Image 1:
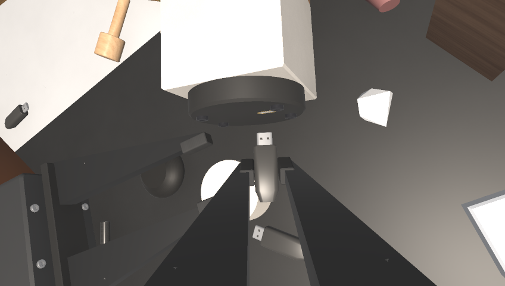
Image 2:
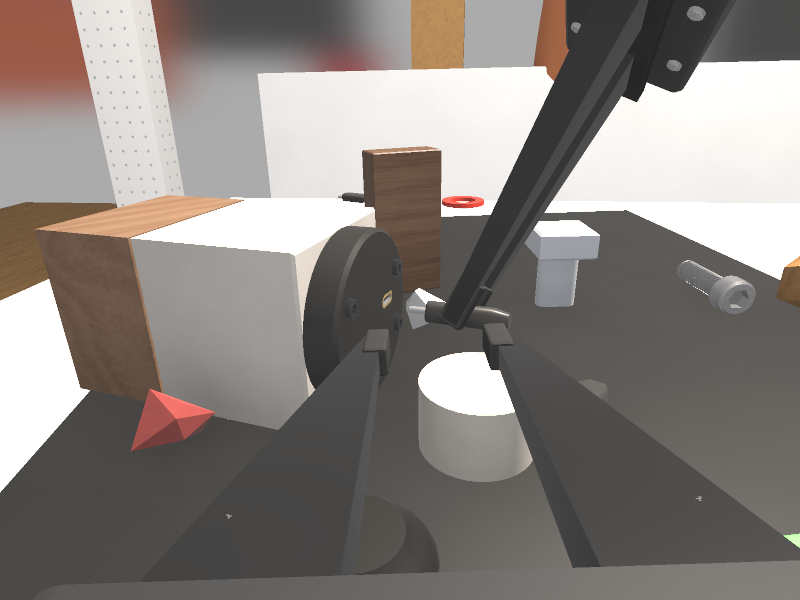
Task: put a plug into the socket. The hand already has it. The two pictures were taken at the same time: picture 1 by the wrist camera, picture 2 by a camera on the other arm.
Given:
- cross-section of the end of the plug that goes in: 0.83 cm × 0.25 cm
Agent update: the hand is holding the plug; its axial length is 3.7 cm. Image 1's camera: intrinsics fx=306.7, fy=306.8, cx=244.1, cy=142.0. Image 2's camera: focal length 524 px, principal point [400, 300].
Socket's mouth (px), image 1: [266, 112]
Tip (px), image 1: [264, 132]
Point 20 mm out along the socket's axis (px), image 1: [268, 149]
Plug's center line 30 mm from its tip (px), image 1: [266, 189]
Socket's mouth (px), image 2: [387, 299]
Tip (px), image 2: [411, 309]
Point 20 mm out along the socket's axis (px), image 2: [437, 305]
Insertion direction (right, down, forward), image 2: [-0.94, -0.11, 0.32]
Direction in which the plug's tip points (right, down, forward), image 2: [-0.94, -0.11, 0.32]
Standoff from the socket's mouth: 10.6 mm
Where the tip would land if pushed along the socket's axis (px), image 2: [384, 306]
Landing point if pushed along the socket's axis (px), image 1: [263, 113]
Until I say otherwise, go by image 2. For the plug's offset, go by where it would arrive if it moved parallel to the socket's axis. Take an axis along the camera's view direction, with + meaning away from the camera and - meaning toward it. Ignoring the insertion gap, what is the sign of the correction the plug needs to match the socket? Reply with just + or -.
+
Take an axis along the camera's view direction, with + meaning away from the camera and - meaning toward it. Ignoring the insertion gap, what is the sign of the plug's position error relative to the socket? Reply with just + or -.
-
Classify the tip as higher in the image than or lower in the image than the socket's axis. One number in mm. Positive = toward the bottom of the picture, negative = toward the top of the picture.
2.7
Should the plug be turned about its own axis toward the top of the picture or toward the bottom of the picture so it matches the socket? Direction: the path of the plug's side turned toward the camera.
Down
